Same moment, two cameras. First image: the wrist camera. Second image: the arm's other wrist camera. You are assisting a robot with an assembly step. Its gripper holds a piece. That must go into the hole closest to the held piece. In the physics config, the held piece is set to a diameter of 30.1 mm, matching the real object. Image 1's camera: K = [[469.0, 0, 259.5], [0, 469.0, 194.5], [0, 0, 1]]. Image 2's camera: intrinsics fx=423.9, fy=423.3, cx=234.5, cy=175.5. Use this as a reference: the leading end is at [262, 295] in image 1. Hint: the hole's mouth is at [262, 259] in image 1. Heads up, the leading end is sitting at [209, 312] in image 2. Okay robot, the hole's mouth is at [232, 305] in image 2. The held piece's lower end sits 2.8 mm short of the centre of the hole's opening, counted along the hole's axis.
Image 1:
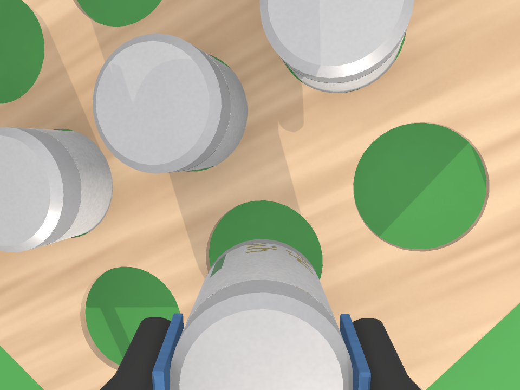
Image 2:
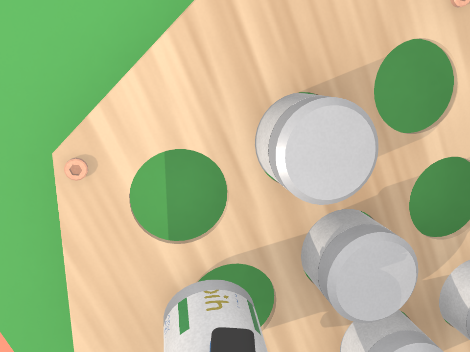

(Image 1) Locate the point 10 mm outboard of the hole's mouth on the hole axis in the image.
[254, 269]
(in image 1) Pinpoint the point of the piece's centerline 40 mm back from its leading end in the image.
[261, 370]
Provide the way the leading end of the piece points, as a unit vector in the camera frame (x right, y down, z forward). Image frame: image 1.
[0.01, -0.11, 0.99]
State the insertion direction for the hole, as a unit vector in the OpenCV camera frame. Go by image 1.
[0.21, -0.09, 0.97]
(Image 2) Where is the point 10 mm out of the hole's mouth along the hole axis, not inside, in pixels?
[238, 321]
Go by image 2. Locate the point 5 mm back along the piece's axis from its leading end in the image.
[210, 323]
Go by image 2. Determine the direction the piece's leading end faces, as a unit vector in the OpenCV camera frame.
[-0.16, -0.42, 0.89]
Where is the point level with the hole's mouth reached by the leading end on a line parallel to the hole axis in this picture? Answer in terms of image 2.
[207, 307]
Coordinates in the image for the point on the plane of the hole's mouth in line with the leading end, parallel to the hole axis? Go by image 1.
[264, 291]
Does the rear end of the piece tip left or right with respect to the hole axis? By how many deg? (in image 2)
Left, 5 deg
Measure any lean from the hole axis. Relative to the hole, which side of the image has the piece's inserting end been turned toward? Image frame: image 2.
Right
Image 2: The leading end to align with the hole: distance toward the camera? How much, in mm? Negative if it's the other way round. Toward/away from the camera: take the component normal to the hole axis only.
-2.3
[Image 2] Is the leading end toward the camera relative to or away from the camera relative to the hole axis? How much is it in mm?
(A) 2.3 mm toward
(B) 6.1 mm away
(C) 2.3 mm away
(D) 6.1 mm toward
A
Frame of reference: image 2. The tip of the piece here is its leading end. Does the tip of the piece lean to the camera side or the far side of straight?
It leans to the camera side, by 11°.
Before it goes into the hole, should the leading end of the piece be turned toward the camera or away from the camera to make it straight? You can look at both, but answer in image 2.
away
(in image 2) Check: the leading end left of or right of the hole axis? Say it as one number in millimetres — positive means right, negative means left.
-8.3
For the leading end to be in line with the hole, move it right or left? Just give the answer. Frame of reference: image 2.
Right
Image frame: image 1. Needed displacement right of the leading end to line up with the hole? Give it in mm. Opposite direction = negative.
-0.4
